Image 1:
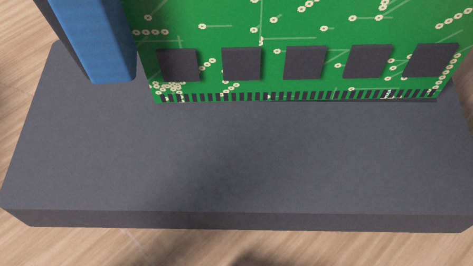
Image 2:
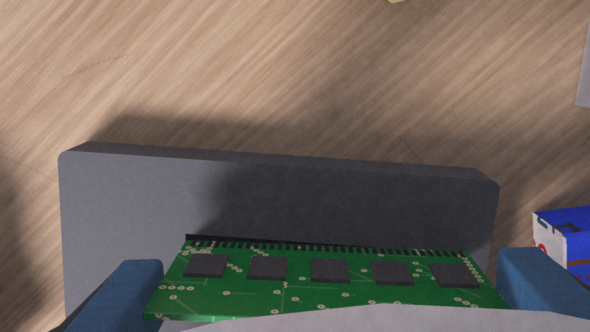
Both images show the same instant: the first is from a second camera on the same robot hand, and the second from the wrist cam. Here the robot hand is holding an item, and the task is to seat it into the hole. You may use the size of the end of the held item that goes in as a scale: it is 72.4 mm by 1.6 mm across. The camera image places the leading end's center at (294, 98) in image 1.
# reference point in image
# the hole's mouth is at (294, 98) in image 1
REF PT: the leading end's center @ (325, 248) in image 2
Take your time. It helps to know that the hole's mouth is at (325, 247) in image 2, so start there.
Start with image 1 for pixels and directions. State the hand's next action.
It's lined up and straight, so guide it straight in.
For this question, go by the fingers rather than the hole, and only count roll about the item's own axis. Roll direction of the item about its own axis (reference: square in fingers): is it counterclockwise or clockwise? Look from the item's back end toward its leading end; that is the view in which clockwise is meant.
clockwise
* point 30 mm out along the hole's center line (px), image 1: (310, 7)
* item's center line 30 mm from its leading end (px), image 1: (311, 7)
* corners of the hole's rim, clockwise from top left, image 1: (159, 94), (431, 95), (433, 102), (158, 100)
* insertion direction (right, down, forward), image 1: [0.02, 0.52, 0.86]
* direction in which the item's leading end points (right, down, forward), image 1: [0.02, 0.51, 0.86]
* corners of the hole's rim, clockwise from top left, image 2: (189, 233), (463, 253), (462, 261), (189, 241)
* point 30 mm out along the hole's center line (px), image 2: (330, 306)
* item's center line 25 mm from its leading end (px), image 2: (330, 296)
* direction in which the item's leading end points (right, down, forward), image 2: [0.02, -0.24, 0.97]
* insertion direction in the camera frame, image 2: [0.03, -0.23, 0.97]
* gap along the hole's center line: 0 mm
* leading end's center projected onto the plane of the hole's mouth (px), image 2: (325, 248)
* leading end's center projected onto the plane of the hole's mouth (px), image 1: (294, 98)
